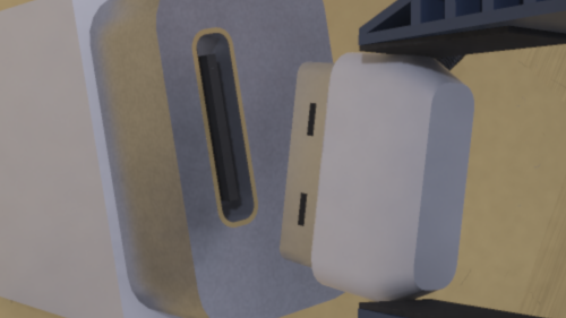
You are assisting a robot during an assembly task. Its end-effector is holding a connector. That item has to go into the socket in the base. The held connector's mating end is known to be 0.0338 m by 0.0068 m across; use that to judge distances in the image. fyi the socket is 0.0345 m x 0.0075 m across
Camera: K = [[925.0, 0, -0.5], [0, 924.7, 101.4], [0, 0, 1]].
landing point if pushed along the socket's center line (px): (245, 160)
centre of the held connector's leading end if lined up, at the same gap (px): (280, 125)
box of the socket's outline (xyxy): [197, 33, 253, 221]
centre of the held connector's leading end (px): (301, 161)
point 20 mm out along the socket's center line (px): (306, 124)
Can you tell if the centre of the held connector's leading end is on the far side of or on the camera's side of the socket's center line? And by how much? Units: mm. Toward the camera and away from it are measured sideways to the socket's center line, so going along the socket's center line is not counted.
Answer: 4.4 mm to the far side
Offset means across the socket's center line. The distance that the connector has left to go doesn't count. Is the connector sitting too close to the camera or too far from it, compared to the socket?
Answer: Too far
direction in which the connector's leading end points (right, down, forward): [-0.47, -0.08, 0.88]
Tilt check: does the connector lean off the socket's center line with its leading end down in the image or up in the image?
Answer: up
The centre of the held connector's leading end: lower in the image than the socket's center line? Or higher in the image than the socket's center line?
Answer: lower
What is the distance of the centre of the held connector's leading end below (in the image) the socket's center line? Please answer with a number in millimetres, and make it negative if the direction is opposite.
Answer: 6.1
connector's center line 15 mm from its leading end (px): (375, 174)
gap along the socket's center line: 14.2 mm
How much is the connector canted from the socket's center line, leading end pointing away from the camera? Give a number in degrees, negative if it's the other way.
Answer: -3
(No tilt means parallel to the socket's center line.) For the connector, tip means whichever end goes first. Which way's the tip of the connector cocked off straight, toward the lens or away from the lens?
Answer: Toward
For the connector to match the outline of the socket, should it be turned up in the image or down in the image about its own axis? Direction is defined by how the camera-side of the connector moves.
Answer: down
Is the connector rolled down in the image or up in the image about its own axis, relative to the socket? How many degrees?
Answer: 12 deg up
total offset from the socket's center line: 7.6 mm
